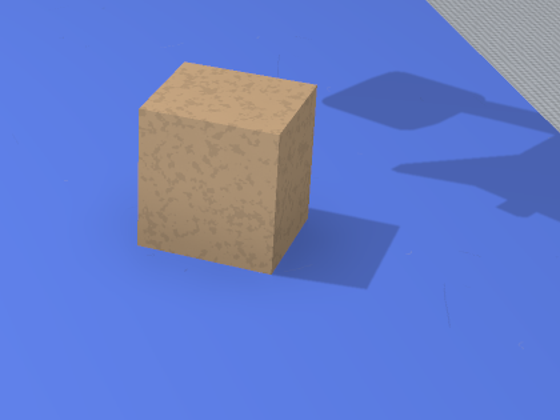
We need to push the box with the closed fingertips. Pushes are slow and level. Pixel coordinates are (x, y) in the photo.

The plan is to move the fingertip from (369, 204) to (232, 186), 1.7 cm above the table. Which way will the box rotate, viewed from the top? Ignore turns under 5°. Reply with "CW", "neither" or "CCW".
CCW
